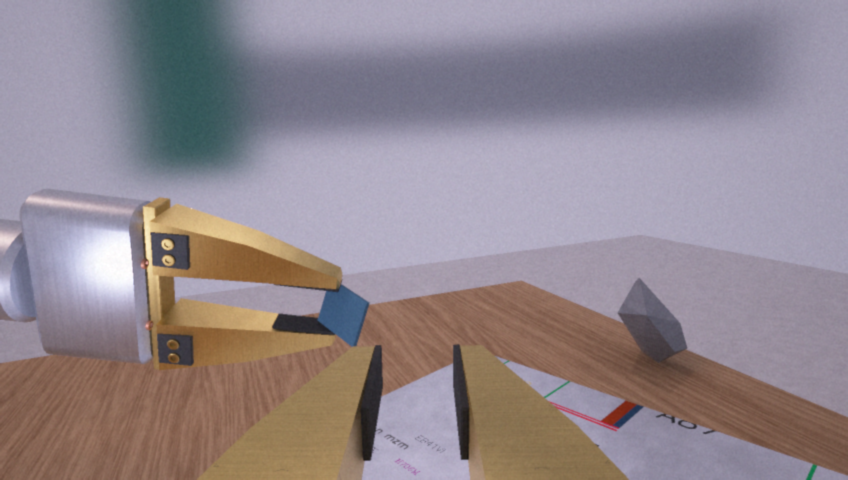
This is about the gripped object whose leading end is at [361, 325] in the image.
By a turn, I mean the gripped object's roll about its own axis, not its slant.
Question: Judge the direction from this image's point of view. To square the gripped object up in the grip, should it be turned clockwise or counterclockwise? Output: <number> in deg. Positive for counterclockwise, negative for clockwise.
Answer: +15
